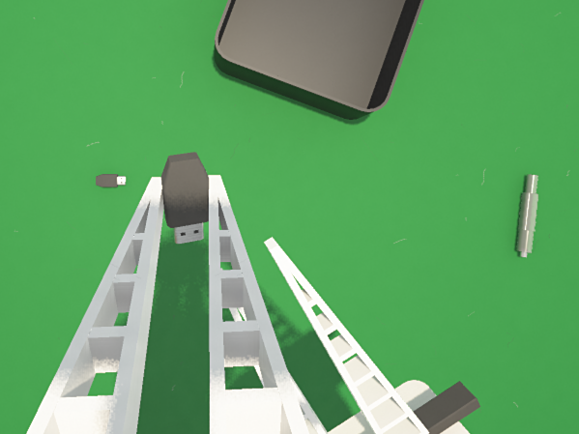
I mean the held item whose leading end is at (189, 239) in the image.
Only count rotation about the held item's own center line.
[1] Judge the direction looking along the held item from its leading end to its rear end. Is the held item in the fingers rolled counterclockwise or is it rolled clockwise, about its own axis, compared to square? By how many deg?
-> 13 degrees clockwise
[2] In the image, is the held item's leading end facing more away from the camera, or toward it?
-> Away
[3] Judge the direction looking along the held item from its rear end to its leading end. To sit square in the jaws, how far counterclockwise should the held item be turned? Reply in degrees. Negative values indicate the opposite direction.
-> -13
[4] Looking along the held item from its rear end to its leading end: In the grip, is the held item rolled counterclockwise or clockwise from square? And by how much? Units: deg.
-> 13 degrees counterclockwise
